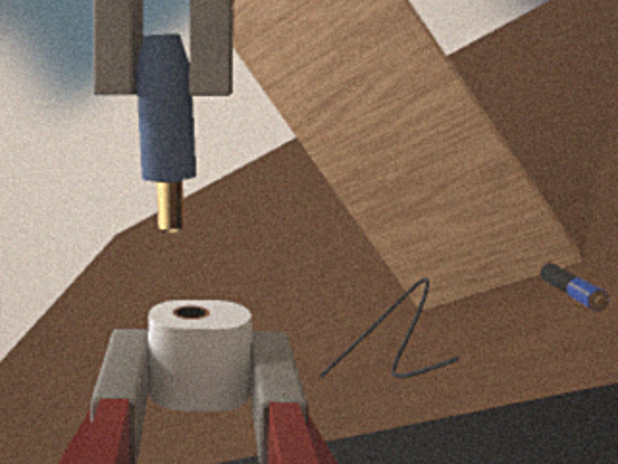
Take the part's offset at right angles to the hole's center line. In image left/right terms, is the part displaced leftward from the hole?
Yes

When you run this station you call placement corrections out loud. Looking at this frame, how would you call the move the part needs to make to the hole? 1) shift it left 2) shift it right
2

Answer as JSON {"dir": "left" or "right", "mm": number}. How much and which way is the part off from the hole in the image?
{"dir": "left", "mm": 4.0}

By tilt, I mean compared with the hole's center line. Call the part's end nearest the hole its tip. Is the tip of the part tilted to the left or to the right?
The tip is tilted to the right.
